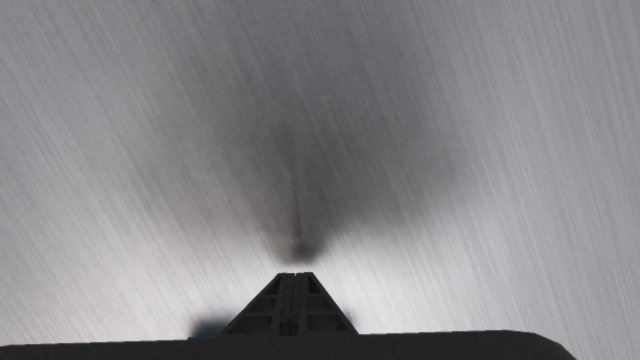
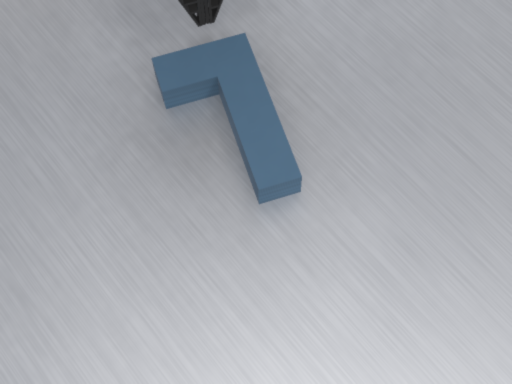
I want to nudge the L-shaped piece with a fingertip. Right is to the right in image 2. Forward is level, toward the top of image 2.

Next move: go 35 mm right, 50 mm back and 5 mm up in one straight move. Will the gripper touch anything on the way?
Yes.
